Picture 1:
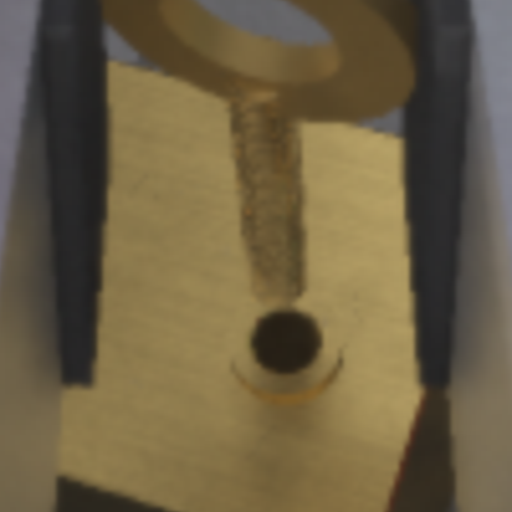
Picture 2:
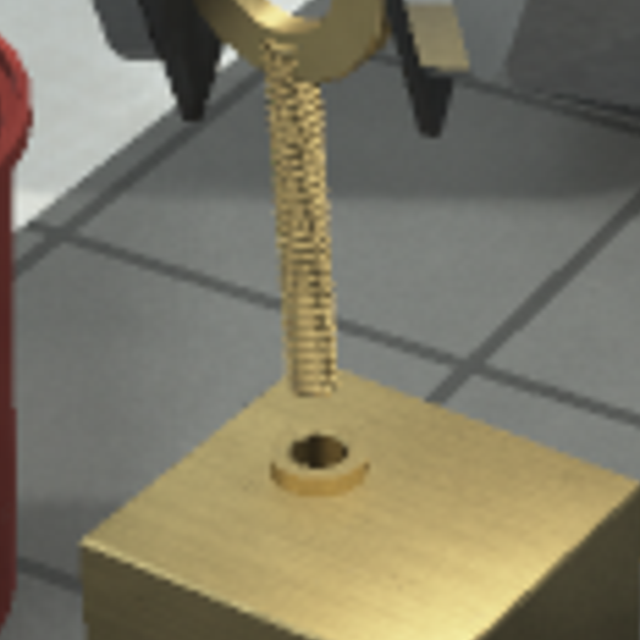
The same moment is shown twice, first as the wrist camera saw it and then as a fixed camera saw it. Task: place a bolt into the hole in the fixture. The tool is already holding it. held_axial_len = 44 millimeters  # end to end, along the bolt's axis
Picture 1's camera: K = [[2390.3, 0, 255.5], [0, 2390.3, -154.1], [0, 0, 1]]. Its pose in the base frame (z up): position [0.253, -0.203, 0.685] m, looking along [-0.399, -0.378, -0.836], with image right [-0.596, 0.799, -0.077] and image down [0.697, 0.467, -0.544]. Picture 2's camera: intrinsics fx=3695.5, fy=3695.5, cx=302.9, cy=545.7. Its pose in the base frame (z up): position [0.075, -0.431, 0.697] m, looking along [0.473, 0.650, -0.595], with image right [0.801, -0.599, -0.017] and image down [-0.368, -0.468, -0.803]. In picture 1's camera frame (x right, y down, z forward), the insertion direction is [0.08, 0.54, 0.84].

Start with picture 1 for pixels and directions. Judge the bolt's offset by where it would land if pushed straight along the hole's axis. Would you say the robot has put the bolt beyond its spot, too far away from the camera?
Yes
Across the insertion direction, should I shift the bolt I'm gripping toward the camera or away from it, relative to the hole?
I should shift it toward the camera.
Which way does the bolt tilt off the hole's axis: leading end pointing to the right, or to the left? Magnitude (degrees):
2.2° left
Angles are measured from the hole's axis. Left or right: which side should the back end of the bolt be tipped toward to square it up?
Left
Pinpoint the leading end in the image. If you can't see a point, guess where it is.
[277, 280]
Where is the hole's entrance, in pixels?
[285, 339]
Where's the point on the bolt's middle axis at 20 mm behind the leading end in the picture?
[266, 142]
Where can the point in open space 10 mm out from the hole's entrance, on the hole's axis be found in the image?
[274, 280]
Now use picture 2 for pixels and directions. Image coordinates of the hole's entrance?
[318, 449]
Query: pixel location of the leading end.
[312, 385]
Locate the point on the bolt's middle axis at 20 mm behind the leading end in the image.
[297, 151]
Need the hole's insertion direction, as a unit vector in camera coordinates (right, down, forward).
[0.02, 0.80, 0.60]
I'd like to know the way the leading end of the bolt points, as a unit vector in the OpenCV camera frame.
[0.06, 0.81, 0.59]
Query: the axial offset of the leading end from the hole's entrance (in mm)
6.8
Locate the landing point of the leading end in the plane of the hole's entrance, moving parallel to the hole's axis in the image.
[313, 459]
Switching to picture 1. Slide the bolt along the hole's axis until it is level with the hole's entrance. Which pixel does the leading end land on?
[284, 320]
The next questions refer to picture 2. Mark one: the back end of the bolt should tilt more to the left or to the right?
right
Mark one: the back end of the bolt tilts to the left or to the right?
left
